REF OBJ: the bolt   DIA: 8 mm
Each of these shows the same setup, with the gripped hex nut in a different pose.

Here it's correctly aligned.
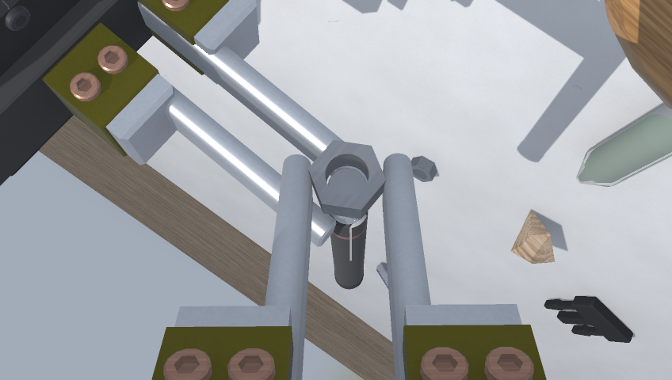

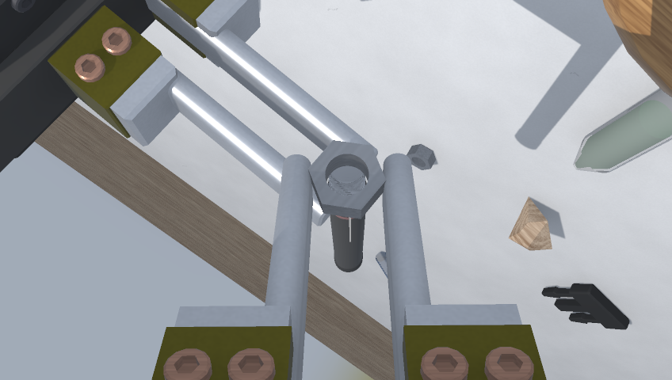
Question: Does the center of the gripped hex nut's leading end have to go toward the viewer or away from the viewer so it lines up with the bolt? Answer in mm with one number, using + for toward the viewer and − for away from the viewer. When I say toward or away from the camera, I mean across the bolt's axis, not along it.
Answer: -5.0
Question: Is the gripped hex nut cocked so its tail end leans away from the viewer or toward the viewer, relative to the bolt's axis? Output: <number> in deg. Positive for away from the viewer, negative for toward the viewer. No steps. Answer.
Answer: 1
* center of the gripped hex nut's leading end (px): [347, 185]
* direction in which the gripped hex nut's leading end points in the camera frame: [0.02, 0.29, 0.96]

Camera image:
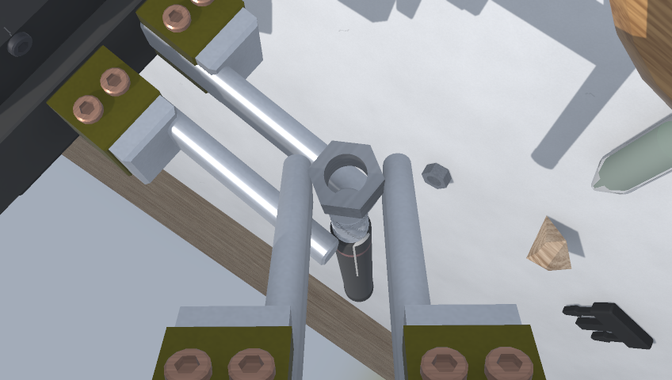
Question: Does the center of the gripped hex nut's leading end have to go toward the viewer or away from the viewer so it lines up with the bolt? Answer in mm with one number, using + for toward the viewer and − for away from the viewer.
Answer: 3.9
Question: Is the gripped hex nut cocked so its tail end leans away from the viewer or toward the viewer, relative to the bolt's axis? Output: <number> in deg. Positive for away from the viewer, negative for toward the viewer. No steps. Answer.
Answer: 0
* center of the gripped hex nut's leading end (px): [348, 185]
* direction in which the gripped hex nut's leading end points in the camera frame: [0.10, 0.29, 0.95]

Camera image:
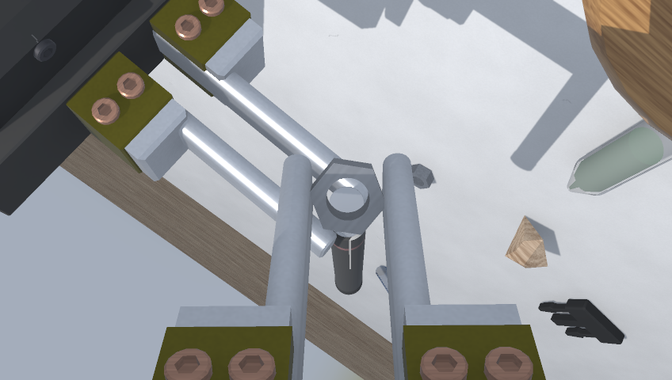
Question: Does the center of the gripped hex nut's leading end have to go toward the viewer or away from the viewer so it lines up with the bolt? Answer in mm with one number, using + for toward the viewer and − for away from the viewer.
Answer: -1.3
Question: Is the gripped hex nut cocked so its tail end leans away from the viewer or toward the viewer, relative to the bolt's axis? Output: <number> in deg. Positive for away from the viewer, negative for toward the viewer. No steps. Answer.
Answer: -29
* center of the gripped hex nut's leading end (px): [347, 192]
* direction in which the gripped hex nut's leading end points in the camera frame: [0.00, -0.20, 0.98]

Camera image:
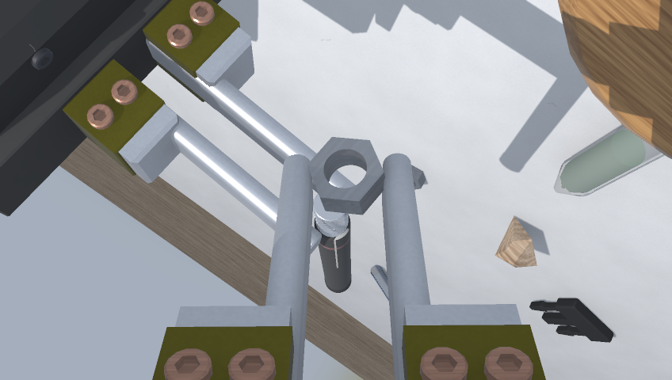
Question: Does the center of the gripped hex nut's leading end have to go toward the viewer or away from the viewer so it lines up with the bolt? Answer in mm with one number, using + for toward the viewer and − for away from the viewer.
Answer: -1.9
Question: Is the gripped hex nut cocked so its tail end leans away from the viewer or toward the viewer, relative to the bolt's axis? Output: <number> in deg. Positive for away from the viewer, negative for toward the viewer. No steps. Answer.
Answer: 7
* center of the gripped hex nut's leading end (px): [349, 183]
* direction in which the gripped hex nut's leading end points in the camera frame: [0.14, 0.41, 0.90]
